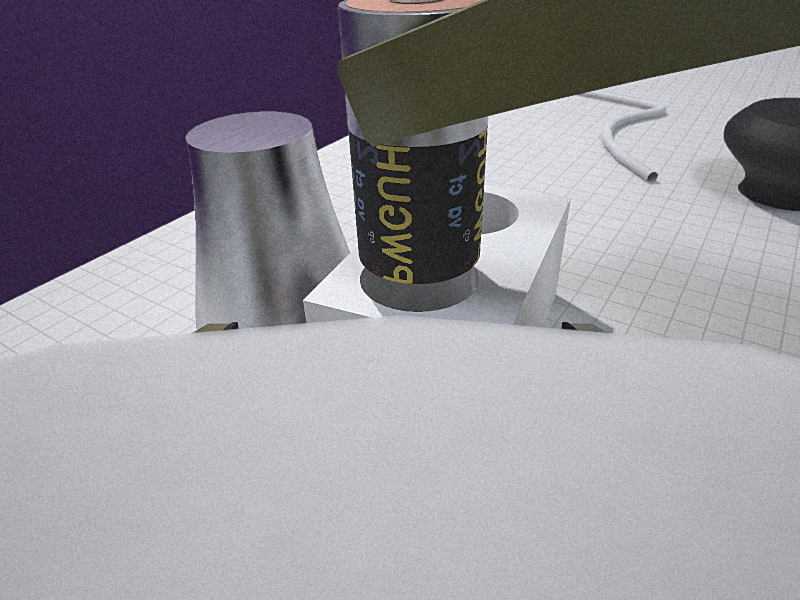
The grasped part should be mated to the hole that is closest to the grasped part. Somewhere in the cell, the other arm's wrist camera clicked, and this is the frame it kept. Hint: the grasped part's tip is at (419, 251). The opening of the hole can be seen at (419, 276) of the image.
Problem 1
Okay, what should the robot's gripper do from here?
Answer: It's lined up and straight, so guide it straight in.
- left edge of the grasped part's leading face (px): (359, 252)
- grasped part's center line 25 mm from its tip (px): (418, 164)
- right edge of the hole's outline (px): (478, 275)
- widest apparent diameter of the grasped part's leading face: 121 px
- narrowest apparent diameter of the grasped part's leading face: 61 px
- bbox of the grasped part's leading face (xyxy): [359, 223, 479, 285]
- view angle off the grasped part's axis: 60°
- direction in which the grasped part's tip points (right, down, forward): [0.03, 0.82, 0.58]
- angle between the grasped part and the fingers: 69°
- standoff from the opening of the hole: 8.1 mm
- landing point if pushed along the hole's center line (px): (419, 276)
